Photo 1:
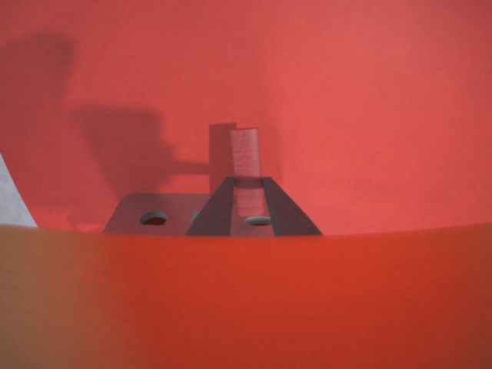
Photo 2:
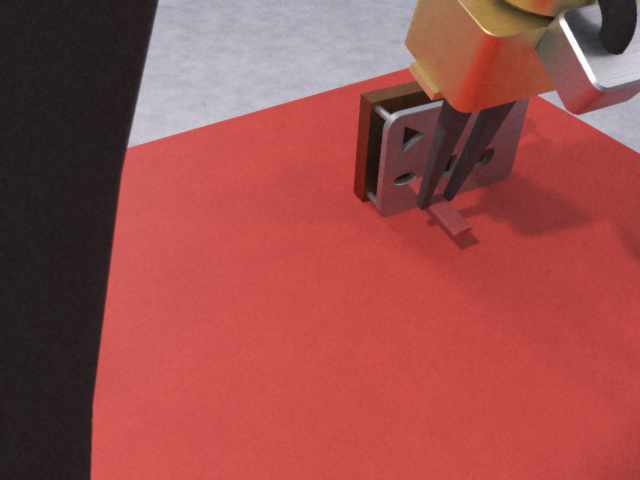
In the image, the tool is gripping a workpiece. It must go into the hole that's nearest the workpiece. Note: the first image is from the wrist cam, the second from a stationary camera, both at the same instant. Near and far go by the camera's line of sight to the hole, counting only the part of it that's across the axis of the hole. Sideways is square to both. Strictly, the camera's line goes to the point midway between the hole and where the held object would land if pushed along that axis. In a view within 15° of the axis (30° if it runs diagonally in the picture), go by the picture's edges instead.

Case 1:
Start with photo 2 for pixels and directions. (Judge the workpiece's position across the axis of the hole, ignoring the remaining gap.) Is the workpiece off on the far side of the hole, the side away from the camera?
Yes
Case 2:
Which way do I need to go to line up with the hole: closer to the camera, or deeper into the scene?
Closer to the camera.
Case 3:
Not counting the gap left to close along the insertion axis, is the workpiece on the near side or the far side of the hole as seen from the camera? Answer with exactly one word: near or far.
far
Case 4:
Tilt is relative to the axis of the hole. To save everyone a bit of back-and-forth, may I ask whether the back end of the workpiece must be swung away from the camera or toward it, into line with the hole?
Toward
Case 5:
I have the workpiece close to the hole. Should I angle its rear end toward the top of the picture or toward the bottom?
Top
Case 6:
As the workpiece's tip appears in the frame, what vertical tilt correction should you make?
Tip tilted down
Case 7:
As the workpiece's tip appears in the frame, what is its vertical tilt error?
Tip tilted up
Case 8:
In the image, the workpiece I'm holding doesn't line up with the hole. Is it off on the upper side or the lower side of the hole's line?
upper
